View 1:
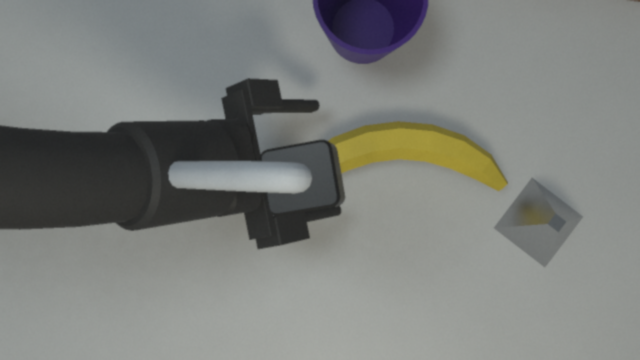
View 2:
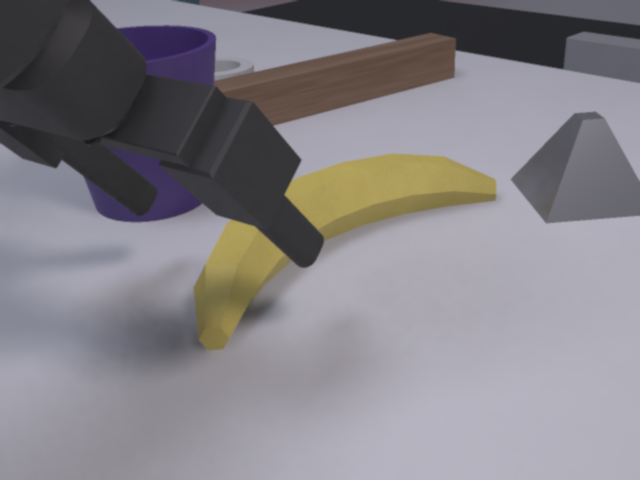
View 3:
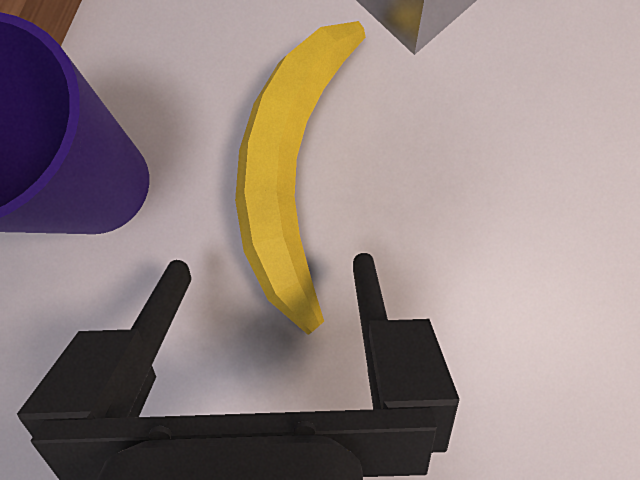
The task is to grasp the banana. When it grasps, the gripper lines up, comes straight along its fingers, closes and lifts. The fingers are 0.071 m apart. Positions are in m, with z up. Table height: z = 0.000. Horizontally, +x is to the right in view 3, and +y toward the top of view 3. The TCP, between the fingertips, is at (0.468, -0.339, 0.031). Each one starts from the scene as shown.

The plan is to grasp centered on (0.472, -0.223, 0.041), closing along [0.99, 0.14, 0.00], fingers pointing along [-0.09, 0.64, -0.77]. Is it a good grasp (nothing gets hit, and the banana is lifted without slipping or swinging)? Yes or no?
No

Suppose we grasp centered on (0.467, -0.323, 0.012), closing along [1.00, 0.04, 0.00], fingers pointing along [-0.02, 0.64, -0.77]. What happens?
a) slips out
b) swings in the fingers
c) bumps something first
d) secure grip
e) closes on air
d

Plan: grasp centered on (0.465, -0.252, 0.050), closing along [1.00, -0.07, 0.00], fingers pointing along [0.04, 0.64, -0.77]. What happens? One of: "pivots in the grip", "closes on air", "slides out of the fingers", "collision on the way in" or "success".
closes on air

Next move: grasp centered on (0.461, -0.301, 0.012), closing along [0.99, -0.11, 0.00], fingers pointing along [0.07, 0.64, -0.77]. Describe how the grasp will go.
It's held firmly, and lifts cleanly.

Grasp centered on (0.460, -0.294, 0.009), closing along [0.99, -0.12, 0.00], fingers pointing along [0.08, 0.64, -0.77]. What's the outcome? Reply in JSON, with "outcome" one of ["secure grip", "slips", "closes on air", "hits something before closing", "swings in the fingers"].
{"outcome": "secure grip"}

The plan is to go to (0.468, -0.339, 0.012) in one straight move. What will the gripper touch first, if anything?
Nothing

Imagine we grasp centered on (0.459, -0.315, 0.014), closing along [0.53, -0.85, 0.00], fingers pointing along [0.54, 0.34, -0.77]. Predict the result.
A finger hits the cup on the way in.

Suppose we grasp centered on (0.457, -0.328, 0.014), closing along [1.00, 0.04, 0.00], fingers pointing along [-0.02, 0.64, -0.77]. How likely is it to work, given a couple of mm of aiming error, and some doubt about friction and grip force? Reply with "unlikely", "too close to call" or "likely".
too close to call
